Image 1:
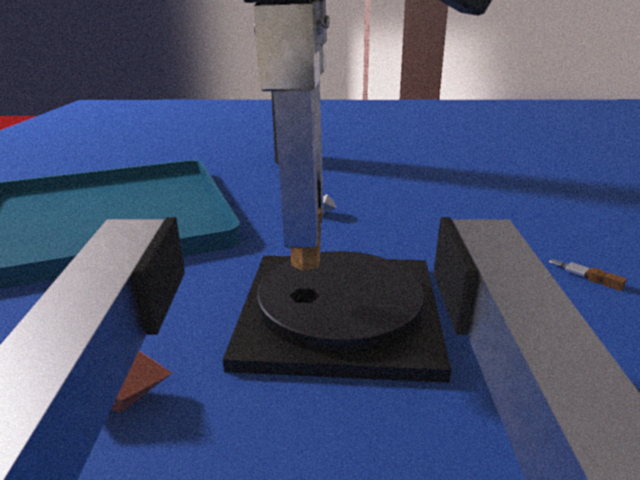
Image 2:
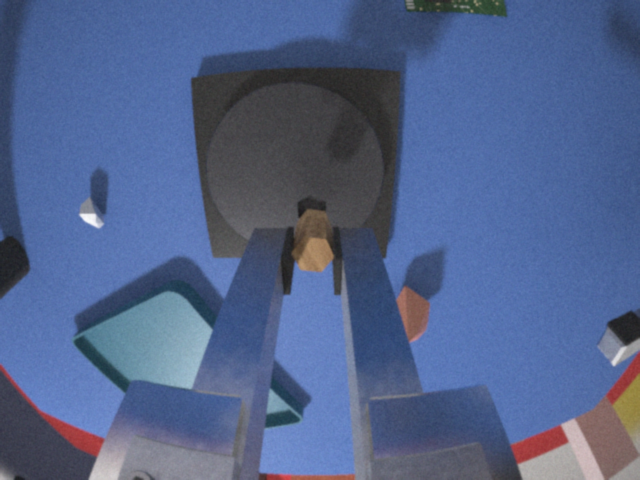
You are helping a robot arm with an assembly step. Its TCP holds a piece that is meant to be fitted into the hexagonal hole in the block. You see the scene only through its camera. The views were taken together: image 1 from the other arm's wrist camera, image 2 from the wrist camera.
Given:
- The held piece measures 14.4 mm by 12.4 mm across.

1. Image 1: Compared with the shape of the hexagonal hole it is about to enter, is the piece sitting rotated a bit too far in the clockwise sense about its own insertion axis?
No
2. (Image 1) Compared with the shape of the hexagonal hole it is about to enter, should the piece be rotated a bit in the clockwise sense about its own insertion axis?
Yes
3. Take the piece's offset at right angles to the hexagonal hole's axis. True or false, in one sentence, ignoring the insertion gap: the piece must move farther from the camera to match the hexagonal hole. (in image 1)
True, it must move farther from the camera.
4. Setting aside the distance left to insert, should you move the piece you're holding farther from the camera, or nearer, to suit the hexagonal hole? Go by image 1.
Farther
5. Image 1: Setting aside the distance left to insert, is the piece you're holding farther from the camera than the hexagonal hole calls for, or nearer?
Nearer
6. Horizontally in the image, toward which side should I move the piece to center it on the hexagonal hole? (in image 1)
The left.
